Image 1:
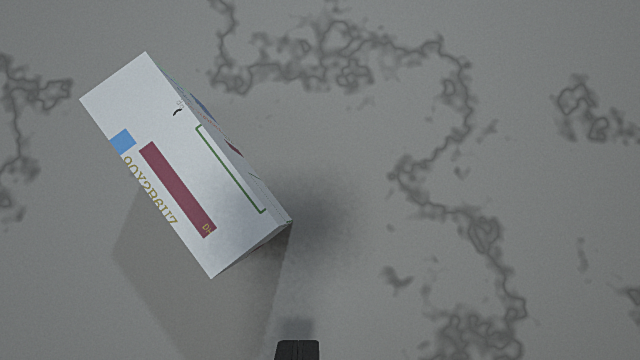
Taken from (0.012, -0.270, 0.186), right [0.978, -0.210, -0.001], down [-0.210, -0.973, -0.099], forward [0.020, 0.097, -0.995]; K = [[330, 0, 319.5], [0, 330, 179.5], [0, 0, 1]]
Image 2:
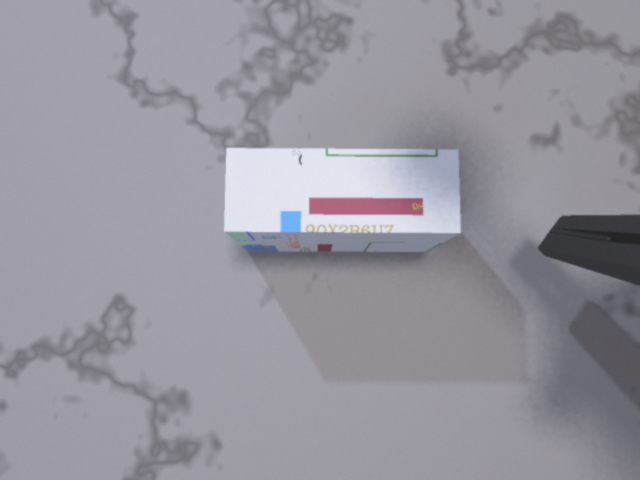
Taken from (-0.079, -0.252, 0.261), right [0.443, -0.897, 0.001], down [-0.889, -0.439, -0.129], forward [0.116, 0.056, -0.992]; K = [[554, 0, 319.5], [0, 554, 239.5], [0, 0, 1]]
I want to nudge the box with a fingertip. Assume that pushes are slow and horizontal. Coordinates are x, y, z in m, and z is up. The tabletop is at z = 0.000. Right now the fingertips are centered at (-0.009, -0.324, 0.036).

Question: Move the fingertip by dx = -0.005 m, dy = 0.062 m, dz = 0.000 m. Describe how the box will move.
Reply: It slides, and turns counterclockwise by about 10° (seen from above).

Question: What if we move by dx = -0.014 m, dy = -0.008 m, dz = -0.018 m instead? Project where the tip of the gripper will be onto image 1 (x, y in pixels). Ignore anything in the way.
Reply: (275, 351)

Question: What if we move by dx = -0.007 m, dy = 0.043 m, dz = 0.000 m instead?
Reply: (262, 248)

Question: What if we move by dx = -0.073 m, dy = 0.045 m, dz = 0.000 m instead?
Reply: (116, 275)

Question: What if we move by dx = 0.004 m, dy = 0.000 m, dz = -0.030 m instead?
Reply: (310, 319)

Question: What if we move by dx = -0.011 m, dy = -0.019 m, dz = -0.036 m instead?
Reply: (290, 358)
